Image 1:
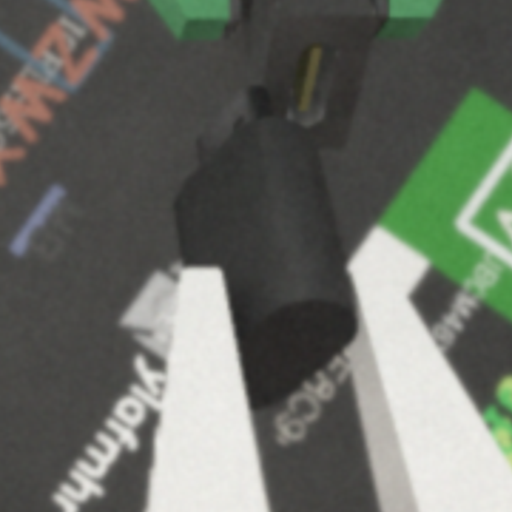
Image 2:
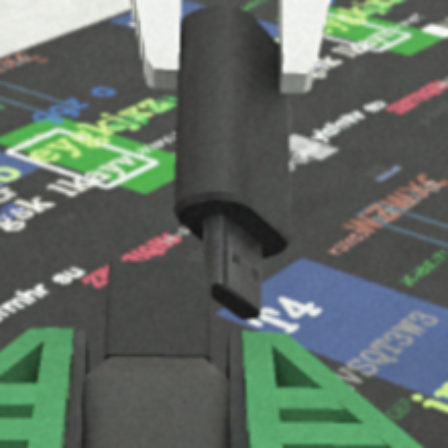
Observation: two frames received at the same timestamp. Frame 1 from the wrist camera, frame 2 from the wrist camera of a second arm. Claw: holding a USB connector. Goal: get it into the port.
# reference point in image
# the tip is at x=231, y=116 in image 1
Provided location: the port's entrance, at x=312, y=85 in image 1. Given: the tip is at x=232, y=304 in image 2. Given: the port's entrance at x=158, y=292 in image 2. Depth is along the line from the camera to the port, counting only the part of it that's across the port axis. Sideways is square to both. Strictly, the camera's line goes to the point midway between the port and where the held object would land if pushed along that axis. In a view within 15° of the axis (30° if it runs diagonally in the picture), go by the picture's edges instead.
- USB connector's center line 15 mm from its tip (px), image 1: x=256, y=241
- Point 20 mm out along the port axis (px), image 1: x=361, y=249
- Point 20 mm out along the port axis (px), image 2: x=162, y=86
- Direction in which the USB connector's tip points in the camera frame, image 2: [-0.02, 0.85, -0.53]
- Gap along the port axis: 0 mm
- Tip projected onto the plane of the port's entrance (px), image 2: x=232, y=307
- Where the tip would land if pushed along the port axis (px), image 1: x=230, y=114
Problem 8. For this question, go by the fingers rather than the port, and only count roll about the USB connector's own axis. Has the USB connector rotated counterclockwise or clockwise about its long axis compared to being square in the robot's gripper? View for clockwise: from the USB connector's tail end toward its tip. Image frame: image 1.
Clockwise
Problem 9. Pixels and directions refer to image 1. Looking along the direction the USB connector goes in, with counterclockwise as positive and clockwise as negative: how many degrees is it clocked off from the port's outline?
-30°
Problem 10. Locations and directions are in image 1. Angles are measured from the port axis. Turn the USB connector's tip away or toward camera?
away
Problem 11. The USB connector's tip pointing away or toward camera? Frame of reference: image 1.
toward
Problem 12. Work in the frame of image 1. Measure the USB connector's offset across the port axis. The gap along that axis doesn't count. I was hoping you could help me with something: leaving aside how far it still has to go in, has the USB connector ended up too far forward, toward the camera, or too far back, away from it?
back
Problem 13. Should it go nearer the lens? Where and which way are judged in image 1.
Yes
